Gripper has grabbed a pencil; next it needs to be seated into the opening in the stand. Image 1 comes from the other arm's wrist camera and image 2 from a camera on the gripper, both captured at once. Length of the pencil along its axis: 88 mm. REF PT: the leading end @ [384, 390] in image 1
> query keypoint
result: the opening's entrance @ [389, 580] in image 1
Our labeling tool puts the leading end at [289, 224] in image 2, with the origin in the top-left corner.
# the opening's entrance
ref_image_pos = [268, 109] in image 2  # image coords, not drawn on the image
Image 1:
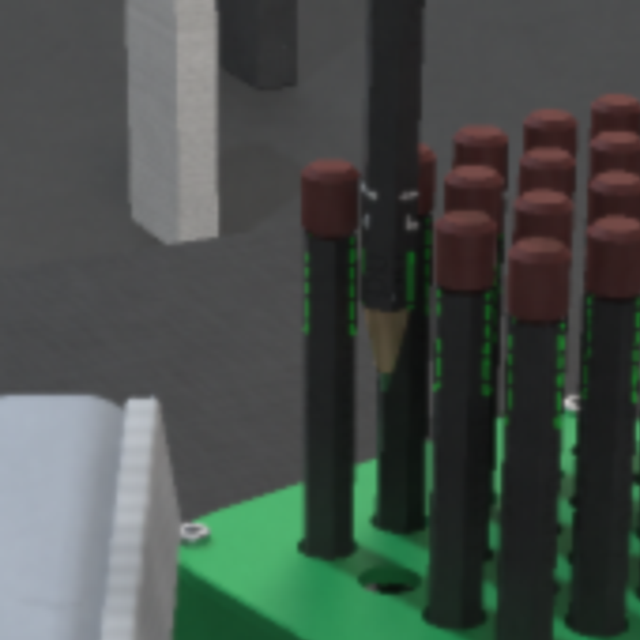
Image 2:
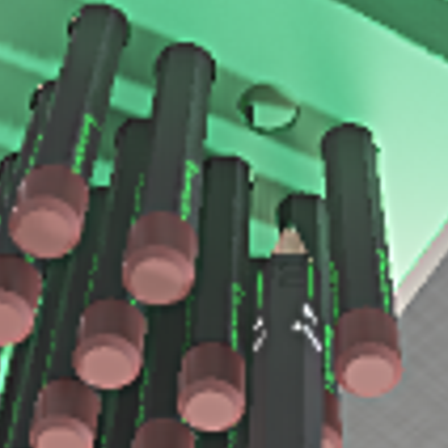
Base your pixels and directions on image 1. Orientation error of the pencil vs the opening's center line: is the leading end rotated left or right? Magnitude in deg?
left, 1°

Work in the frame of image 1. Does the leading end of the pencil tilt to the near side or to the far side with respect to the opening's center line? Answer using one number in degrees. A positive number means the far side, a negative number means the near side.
1

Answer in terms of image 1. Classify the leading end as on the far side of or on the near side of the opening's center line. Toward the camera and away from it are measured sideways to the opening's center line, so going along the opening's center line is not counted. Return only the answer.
far side

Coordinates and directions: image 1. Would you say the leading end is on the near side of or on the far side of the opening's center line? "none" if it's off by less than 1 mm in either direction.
far side
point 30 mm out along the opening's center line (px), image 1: [393, 365]
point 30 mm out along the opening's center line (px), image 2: [267, 218]
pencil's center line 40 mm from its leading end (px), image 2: [286, 424]
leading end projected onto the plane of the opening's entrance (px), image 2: [288, 135]
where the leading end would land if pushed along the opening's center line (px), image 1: [381, 563]

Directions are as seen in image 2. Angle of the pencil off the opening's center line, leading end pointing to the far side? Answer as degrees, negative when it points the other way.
1
